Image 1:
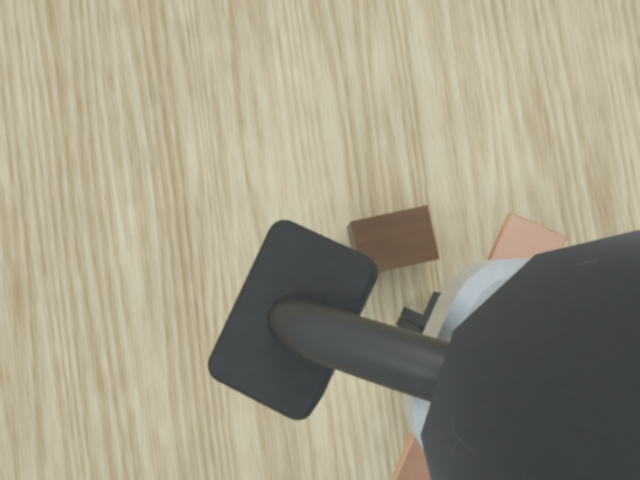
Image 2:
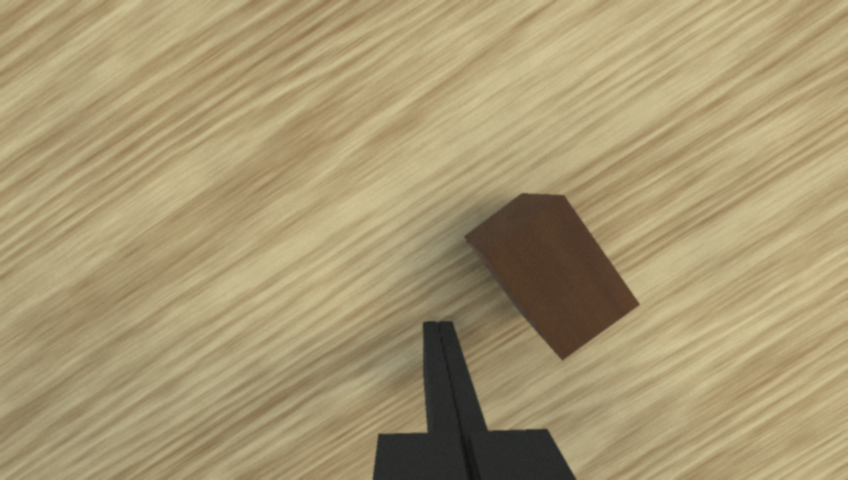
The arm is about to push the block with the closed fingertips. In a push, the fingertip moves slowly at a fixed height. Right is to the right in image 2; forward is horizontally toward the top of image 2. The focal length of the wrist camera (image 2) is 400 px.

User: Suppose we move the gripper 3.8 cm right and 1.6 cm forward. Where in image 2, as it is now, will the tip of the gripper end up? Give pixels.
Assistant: (540, 307)

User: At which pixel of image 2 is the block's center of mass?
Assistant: (539, 265)

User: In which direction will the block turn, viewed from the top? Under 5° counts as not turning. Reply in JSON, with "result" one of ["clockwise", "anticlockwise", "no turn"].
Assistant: {"result": "anticlockwise"}
